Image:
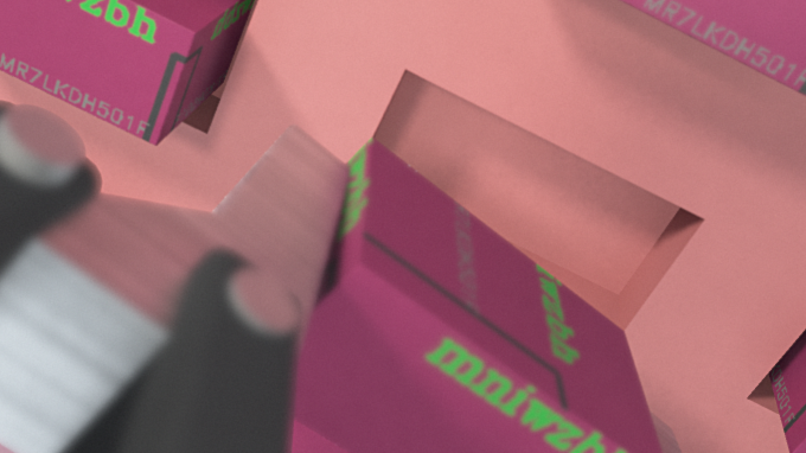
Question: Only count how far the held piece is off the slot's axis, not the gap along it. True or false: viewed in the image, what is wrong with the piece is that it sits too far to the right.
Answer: False
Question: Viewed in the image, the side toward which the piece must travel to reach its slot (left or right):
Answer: Right
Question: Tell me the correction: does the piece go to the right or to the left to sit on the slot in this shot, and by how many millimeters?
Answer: To the right, 5 millimeters
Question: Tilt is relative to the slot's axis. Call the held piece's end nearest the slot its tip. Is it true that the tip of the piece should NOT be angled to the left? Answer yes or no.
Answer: yes
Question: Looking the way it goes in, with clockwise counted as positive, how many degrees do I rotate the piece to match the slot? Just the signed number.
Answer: -17
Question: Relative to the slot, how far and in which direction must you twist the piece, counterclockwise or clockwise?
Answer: Twist it 17° counterclockwise.
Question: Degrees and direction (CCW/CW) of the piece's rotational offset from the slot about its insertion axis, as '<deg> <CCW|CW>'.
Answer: 17 CW
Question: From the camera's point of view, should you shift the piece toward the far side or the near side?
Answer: The far side
